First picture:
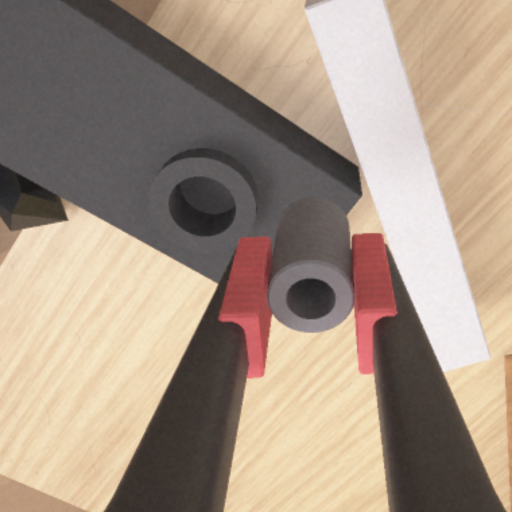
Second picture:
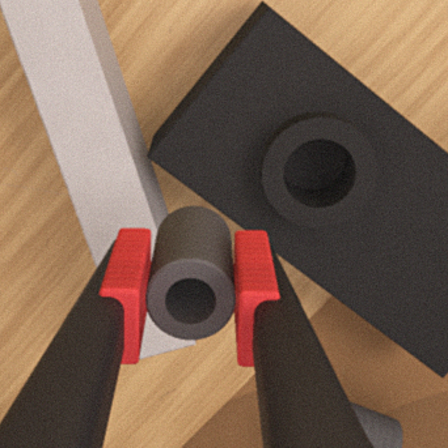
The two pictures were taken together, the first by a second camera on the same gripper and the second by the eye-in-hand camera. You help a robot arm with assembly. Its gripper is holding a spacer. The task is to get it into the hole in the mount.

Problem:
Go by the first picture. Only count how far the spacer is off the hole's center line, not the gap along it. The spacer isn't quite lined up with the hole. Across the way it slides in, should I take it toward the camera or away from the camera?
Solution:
away

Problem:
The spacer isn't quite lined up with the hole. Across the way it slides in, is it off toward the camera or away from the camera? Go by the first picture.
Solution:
toward

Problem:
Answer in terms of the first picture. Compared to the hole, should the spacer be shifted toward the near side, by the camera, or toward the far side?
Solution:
Toward the far side, 15.3 mm.

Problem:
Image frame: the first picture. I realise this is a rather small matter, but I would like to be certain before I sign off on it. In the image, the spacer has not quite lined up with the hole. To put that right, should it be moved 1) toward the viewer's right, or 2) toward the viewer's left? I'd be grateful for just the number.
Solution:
2

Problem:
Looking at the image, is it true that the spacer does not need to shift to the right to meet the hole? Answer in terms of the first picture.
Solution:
Yes

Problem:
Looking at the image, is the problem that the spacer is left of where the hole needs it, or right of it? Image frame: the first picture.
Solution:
It's right of it.
